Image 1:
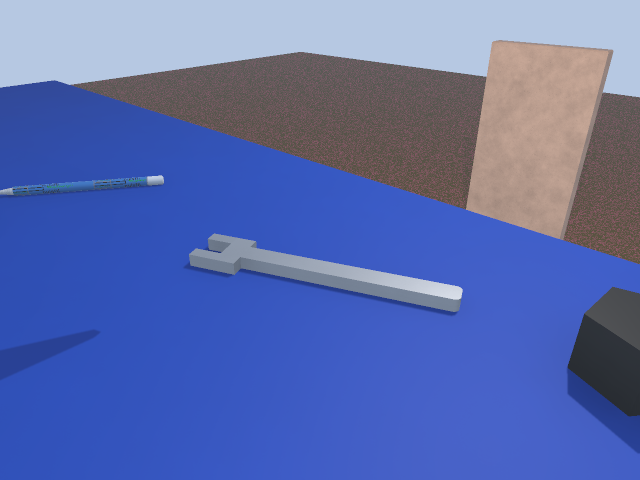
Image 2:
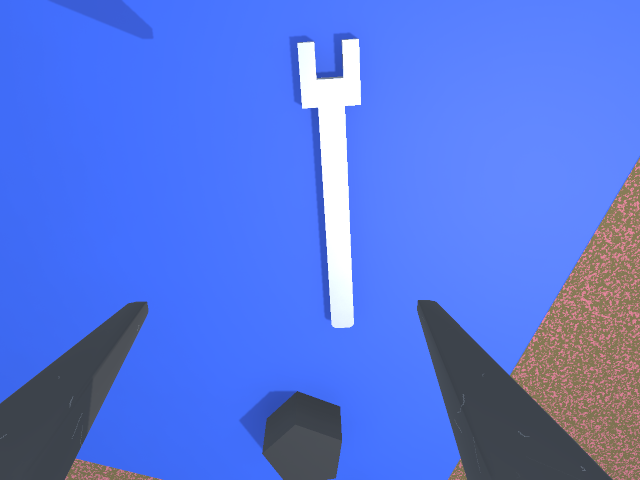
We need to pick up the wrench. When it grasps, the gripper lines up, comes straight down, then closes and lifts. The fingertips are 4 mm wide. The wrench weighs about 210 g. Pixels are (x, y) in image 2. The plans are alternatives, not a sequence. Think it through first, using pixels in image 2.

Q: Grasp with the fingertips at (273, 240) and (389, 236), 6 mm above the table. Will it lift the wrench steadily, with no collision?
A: Way in: clear.
The fingers overlap it by 3 mm from their tips.
Width at the pads: 14 mm
Once gripped, the pads press on it head-on.
Weight: about 210 g
Center of mass: (335, 185), 34 mm horizontally from the middle of where it's gripped
The pads can hold that.
Answer: Yes

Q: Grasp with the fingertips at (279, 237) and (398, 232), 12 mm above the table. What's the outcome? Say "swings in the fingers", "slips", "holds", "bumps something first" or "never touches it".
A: Way in: clear.
Between the pads: nothing. They close 4 mm short of it.
Answer: never touches it

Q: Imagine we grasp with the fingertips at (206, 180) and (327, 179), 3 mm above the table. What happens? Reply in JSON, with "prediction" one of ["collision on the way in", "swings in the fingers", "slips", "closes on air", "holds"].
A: Way in: a finger hits the wrench at (327, 184).
Answer: {"prediction": "collision on the way in"}
